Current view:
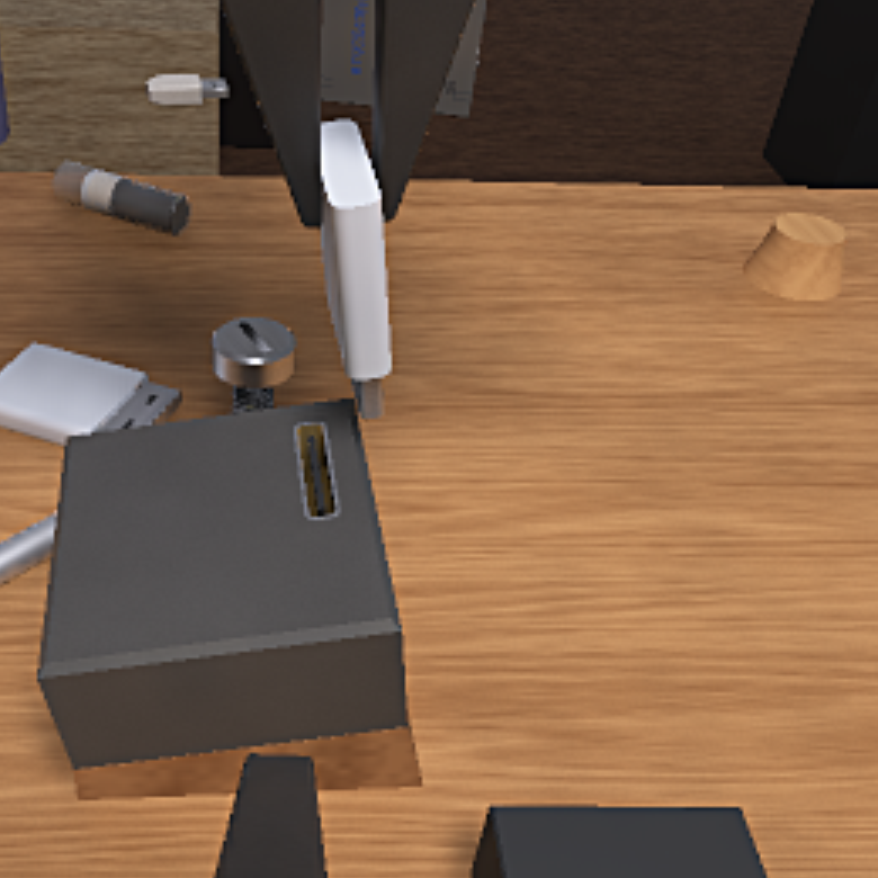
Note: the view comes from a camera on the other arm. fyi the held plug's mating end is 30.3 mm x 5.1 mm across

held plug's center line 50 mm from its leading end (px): (343, 162)
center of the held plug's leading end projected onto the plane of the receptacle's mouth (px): (363, 403)
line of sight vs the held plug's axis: 53°
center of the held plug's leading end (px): (361, 375)
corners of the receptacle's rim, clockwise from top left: (296, 426), (321, 423), (336, 514), (309, 518)
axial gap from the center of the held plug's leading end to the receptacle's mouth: 7 mm
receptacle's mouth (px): (315, 468)
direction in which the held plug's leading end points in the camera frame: [0.12, 0.70, 0.70]
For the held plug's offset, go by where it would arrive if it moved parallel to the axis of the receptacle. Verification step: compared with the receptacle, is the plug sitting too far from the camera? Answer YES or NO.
YES
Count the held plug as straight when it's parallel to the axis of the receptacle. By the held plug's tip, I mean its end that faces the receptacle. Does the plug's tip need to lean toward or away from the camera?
It needs to lean toward the camera.
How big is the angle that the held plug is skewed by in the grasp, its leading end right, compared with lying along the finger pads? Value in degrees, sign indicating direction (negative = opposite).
+5
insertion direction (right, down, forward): [0.12, 0.73, 0.67]
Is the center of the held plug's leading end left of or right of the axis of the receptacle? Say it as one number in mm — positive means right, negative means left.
+12
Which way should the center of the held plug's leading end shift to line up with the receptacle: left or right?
left
